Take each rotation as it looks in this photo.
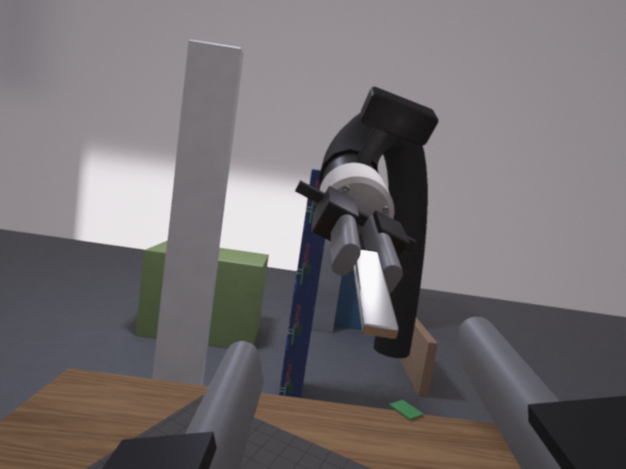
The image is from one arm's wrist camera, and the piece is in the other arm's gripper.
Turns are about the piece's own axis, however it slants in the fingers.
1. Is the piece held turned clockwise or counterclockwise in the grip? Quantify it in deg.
20° counterclockwise
